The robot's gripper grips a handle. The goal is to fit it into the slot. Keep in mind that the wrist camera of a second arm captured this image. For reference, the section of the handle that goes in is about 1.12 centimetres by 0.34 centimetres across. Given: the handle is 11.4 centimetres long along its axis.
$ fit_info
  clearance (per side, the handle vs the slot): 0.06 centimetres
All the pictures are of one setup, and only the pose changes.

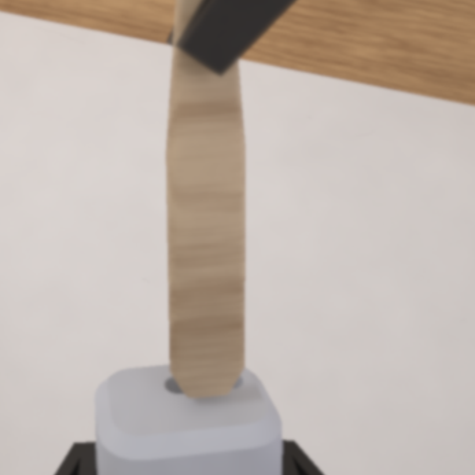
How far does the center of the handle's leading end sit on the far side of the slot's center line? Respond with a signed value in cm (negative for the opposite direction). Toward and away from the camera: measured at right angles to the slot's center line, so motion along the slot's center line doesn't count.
-0.40
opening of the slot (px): (203, 382)
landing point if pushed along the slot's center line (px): (207, 399)
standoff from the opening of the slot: 0.12 cm

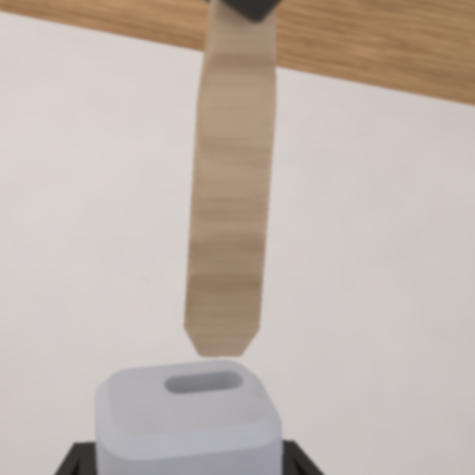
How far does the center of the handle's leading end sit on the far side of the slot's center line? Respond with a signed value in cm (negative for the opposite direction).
-0.39
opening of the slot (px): (203, 382)
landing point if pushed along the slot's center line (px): (220, 399)
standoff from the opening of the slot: 0.74 cm

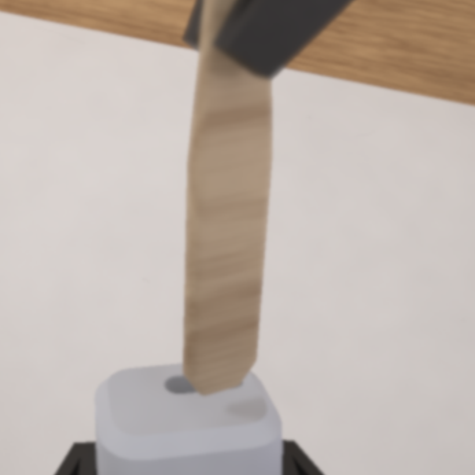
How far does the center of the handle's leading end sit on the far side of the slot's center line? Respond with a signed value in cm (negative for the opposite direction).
-0.60
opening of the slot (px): (203, 382)
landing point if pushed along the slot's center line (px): (219, 408)
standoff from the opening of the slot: 0.37 cm
